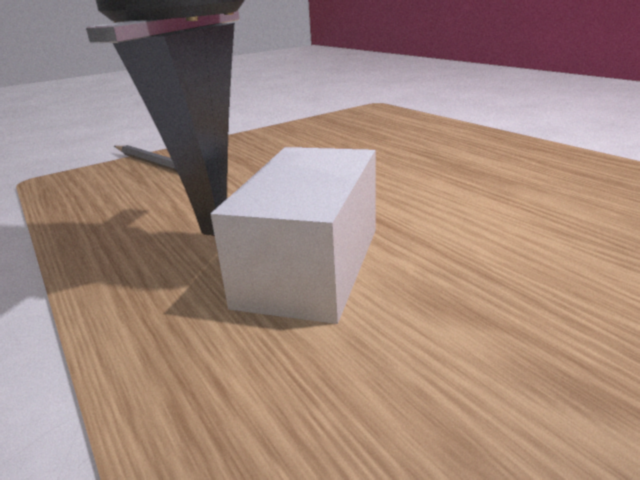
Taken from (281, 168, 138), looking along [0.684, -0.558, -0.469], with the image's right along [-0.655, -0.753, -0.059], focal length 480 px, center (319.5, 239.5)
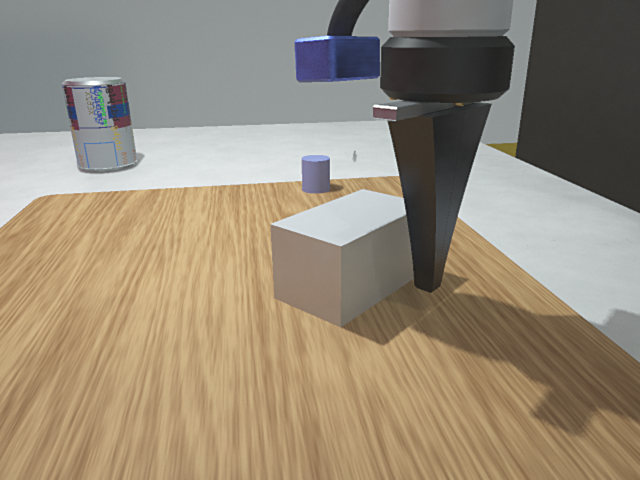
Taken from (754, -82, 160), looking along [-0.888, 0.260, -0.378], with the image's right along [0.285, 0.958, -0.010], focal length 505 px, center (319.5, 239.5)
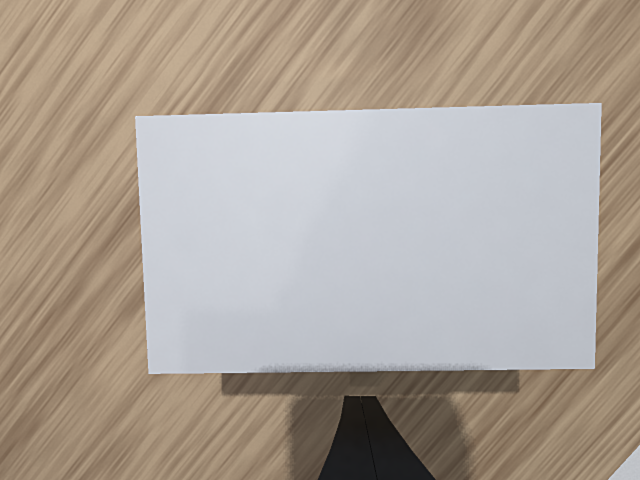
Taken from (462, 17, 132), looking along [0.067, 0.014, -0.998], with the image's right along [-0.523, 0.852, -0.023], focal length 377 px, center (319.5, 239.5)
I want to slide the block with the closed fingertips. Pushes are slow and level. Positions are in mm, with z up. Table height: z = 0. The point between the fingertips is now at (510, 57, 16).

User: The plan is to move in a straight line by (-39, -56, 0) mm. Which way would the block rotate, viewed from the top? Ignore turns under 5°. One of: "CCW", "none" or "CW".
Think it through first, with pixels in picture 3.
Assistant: The push goes from (359, 412) to (272, 214).
In picture 3, it goes mostly up.
The center of mass is at (357, 236).
The push's line passes left of the center of mass.
Pushing up, left of the center of mass, turns it clockwise.
Answer: CW

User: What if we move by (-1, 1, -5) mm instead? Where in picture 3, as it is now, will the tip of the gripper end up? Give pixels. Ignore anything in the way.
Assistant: (363, 404)
